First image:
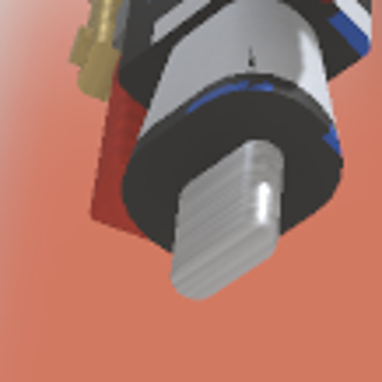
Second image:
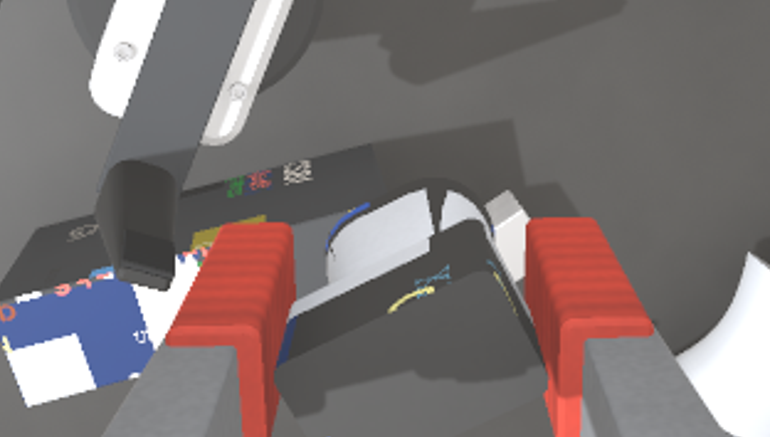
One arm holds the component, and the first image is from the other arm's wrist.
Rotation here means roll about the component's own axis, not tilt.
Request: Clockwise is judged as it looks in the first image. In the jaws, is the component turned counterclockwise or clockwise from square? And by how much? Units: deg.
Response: Clockwise, 26°

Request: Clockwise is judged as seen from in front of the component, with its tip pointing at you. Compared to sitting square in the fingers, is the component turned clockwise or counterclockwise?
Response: Clockwise

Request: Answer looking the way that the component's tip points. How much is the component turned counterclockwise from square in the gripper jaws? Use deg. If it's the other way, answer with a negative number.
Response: 26

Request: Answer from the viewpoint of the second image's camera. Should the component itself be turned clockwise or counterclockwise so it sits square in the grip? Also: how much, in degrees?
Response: Clockwise, 26°
